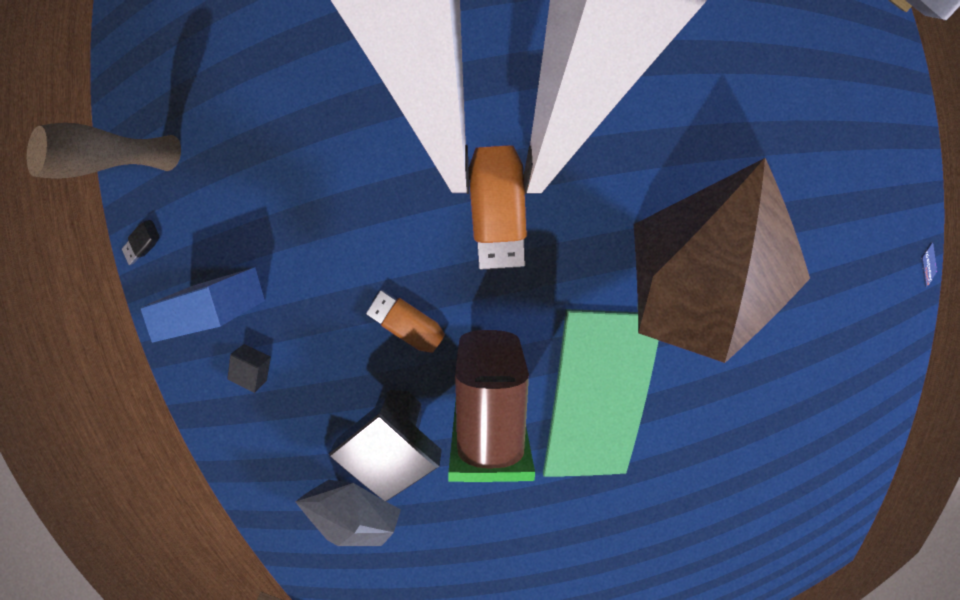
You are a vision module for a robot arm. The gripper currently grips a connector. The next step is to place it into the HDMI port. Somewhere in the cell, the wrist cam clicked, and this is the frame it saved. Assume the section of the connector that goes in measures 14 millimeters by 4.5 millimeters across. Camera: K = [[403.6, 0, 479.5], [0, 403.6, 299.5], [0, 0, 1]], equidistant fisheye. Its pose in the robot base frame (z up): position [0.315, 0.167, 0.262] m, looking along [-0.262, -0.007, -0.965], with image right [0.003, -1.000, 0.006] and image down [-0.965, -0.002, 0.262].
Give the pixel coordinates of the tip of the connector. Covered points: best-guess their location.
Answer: [501, 266]

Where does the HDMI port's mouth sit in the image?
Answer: [495, 378]

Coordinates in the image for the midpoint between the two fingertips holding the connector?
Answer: [496, 185]

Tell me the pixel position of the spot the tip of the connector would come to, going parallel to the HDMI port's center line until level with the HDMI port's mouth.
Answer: [499, 383]

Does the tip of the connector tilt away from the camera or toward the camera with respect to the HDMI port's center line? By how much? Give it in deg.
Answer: away, 8 degrees

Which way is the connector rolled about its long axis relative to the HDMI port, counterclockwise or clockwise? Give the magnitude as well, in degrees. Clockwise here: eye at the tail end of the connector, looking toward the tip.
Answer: 0 degrees

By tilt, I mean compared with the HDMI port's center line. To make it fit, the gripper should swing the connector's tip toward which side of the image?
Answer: Left

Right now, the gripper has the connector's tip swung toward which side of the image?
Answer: Right

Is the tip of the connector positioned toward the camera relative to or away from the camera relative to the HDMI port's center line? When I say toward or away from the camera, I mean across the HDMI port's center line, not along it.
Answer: toward

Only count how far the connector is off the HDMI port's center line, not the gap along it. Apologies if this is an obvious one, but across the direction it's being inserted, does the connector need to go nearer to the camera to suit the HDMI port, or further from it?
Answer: further

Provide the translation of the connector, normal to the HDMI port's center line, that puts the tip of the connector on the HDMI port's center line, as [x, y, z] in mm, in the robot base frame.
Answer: [0.0, 1.4, -3.6]

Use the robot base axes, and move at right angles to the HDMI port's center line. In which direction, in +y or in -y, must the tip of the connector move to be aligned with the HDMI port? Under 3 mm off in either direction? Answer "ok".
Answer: ok

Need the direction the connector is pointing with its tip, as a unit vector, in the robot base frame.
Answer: [-0.99, -0.08, -0.13]

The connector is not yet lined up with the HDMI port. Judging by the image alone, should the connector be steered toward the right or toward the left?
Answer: Toward the left

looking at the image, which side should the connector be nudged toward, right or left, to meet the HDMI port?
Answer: left

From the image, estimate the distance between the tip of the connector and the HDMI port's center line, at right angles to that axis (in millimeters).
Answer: 4 mm
